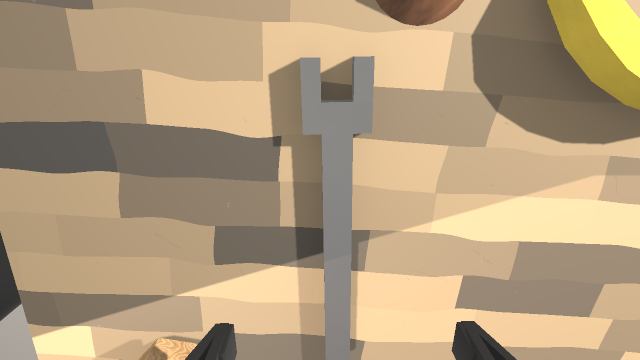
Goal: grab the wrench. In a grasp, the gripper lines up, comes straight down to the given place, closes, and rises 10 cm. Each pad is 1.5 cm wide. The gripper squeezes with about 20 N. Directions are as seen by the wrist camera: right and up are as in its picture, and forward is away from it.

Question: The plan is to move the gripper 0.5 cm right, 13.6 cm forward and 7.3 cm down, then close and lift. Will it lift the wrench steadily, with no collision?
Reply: No.

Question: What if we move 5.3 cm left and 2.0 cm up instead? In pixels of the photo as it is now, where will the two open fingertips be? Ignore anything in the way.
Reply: [100, 286] and [318, 284]

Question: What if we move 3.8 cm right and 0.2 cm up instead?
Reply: [332, 333] and [550, 330]

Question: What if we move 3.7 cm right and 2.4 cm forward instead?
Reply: [328, 313] and [512, 311]

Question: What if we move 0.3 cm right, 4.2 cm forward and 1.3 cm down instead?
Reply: [261, 324] and [425, 322]

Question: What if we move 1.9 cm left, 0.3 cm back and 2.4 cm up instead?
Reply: [184, 277] and [407, 276]

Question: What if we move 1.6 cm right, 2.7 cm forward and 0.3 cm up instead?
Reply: [284, 303] and [464, 302]

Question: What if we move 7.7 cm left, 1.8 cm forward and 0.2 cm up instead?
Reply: [73, 314] and [264, 312]
